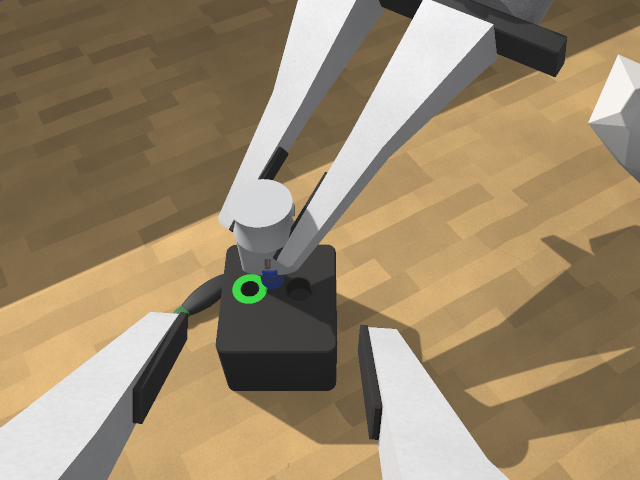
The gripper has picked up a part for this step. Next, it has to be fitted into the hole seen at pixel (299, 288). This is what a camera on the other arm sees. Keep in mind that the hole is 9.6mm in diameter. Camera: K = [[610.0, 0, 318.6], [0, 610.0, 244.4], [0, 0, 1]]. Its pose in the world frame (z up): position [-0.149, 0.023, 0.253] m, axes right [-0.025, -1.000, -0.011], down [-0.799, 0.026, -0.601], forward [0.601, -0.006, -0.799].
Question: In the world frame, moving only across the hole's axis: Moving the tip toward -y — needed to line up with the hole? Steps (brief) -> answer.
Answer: Move to the right ≈ 9.2 mm, along [0.09, -1.00, 0.00]
Move away from the viewer ≈ -4.8 mm, along [1.00, 0.09, 0.00]
y: 9.2 × -1.0 + -4.8 × 0.09 = -9.6 mm
Answer: Yes
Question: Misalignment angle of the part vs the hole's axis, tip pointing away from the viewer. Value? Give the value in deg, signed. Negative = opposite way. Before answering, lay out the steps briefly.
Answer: Tip at [272, 279]
30 mm back along its center line: [264, 226]
If it were straight, that would be at [266, 228]
The difference has a component of 1.6 px away from the viewer
At about 2.4 px/mm, that's 1.6 / 2.4 = 0.7 mm
Its top leans asin(0.7 / 30) = 1° that way, so its tip points toward the viewer
Answer: -1
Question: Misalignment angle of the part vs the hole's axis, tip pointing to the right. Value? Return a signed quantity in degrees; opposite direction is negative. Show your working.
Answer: Tip at [272, 279]
30 mm back along its center line: [264, 226]
If it were straight, that would be at [266, 228]
The difference has a component of 1.9 px to the left
At about 3.1 px/mm, that's 1.9 / 3.1 = 0.6 mm
Its top leans asin(0.6 / 30) = 1° that way, so its tip points to the right
Answer: 1
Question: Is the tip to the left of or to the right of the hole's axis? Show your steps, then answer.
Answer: Tip at [272, 279], hole at [299, 288]
Gap along the axis ≈ 0.3 mm
Pushed straight in, it lands at [272, 280]
Its miss has a component of 25.4 px to the left
Scale that way ≈ 2.77 px/mm
Offset = 25.4 / 2.77 = 9.2 mm
Answer: Left
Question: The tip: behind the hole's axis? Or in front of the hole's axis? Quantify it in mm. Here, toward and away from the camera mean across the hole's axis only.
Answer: Behind, 4.8 mm
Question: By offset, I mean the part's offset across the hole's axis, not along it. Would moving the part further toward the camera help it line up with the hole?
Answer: Yes
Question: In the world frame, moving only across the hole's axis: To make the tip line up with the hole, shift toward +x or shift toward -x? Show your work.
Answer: Move to the right ≈ 9.2 mm, along [0.09, -1.00, 0.00]
Move away from the viewer ≈ -4.8 mm, along [1.00, 0.09, 0.00]
x: 9.2 × 0.09 + -4.8 × 1.0 = -4.0 mm
Answer: -x
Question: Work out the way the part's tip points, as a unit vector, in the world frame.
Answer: [-0.02, -0.02, -1.00]
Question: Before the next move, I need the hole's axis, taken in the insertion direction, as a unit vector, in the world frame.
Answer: [0.00, 0.00, -1.00]
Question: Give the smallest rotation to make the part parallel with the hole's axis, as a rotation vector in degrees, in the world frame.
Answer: [1, -1, 0]
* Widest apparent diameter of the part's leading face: 22 px
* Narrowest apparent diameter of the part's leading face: 18 px
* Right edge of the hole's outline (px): [312, 287]
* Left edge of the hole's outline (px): [285, 290]
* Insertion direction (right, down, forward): [0.01, 0.60, 0.80]
